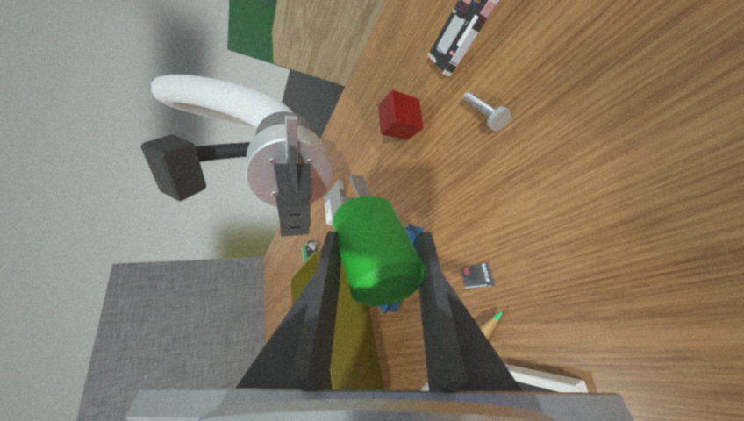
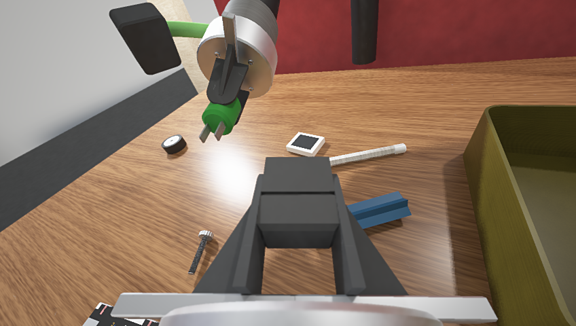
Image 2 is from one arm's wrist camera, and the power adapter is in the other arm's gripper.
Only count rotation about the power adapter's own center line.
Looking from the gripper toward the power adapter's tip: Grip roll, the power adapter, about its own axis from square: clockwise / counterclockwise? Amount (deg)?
Clockwise, 23 deg

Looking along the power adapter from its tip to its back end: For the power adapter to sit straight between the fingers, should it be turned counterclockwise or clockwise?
Clockwise
